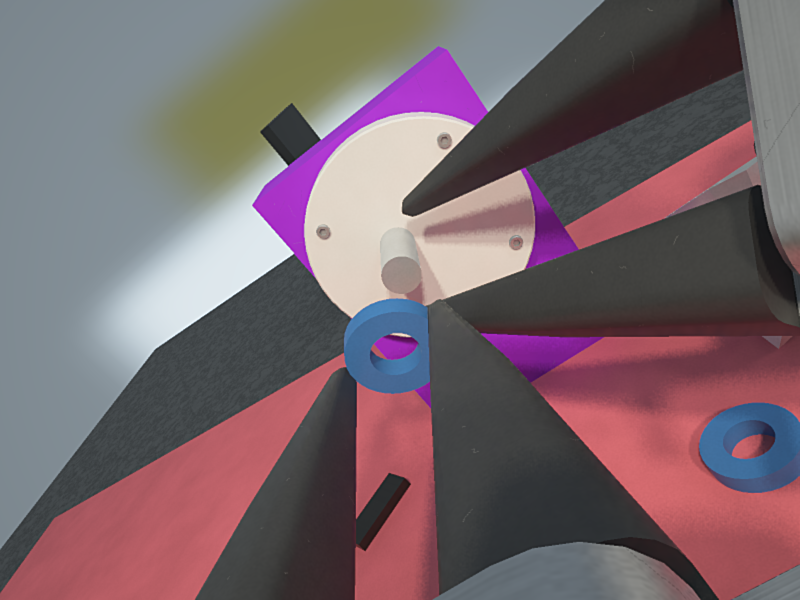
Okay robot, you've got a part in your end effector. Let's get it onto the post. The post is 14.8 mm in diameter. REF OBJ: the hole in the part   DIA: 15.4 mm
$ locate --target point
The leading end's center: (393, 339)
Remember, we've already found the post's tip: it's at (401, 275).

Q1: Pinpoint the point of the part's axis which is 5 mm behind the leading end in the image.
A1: (395, 349)

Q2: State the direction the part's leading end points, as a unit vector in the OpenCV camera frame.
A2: [-0.08, -0.54, 0.84]

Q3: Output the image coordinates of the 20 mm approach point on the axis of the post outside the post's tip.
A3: (404, 298)

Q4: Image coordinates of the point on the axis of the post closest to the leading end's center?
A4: (407, 329)

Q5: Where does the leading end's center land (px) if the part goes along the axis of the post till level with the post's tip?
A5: (389, 284)

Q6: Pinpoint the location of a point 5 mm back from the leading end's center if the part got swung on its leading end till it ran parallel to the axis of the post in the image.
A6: (394, 347)

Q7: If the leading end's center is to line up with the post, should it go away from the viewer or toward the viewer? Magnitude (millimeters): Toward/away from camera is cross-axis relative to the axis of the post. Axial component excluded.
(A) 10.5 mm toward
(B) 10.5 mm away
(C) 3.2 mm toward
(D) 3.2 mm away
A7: C

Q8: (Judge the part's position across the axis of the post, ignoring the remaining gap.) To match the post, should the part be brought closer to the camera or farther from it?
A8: Closer

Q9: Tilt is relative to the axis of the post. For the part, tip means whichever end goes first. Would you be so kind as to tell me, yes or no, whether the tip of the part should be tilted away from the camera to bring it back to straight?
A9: Yes

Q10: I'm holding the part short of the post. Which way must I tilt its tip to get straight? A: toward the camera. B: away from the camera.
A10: B

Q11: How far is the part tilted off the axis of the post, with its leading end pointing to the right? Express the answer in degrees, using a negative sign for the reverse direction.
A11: -1.9

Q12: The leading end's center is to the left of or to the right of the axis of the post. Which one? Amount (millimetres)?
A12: 4.5 mm left

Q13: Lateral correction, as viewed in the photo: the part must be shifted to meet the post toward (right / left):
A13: Right
